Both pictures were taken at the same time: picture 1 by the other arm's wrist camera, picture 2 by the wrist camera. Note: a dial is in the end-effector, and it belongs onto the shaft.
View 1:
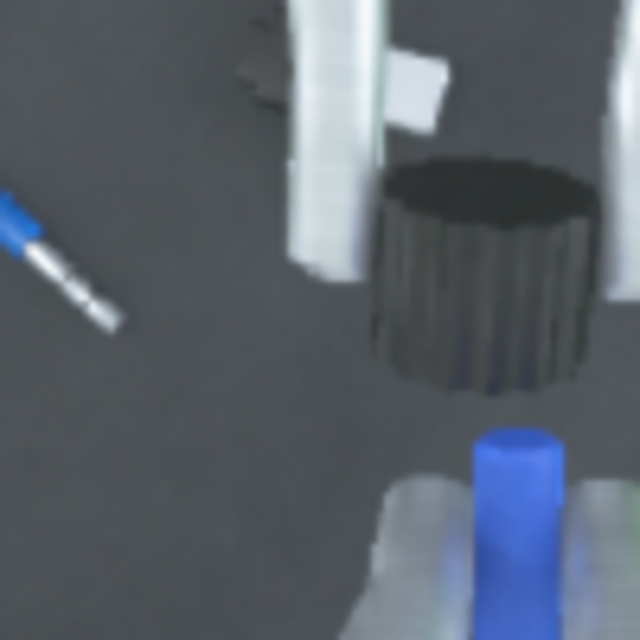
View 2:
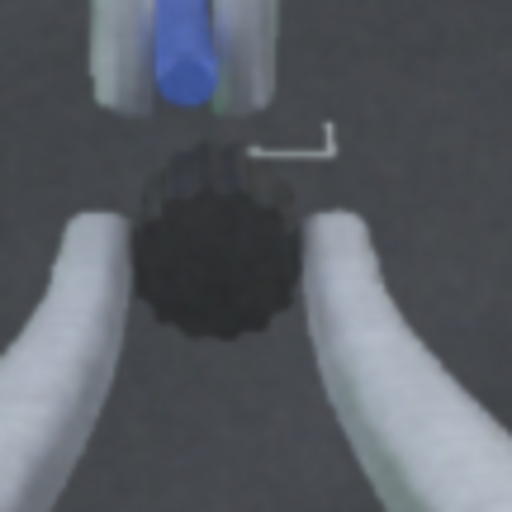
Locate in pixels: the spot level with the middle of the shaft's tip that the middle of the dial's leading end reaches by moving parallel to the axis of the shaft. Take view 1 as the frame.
(478, 375)
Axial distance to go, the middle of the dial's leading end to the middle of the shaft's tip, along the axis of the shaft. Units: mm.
2.4 mm
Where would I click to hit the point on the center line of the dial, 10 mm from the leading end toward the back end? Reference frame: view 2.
(216, 249)
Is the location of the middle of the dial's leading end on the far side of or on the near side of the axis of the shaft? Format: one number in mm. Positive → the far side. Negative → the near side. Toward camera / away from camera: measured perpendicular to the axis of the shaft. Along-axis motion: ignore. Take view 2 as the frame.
16.3
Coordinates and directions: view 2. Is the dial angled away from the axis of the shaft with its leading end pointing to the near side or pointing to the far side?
far side
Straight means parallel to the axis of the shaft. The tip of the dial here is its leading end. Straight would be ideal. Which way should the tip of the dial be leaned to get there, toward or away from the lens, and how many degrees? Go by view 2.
Toward the lens, 8.0°
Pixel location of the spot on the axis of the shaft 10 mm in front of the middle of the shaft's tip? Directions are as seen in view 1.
(519, 315)
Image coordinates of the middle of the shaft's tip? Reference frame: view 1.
(518, 439)
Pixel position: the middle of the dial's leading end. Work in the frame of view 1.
(478, 348)
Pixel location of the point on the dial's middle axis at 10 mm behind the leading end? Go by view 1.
(486, 241)
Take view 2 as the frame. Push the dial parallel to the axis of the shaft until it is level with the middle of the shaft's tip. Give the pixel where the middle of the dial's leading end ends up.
(214, 202)
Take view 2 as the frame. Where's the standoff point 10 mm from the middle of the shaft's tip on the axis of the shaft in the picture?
(191, 121)
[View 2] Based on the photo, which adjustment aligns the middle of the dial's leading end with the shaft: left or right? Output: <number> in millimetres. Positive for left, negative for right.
1.5
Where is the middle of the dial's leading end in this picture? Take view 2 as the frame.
(216, 213)
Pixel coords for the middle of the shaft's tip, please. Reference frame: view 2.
(187, 82)
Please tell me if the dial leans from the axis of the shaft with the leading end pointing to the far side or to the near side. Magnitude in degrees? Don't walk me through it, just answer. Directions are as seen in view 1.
far side, 7.6°
